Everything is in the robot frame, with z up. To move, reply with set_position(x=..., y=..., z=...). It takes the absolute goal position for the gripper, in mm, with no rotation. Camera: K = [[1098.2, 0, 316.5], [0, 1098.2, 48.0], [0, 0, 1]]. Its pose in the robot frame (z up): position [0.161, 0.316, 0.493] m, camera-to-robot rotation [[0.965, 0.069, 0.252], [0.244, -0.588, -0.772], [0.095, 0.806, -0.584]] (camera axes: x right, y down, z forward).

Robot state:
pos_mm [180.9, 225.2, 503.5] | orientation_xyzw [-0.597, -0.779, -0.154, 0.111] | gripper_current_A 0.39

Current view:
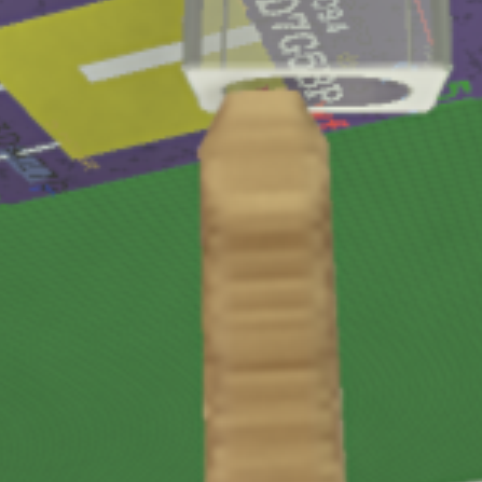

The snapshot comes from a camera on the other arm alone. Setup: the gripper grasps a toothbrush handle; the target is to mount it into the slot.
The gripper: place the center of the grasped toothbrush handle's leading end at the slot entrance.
set_position(x=186.3, y=222.7, z=501.2)

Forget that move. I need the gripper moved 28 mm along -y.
set_position(x=180.9, y=197.2, z=503.5)

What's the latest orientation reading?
[-0.597, -0.779, -0.154, 0.111]
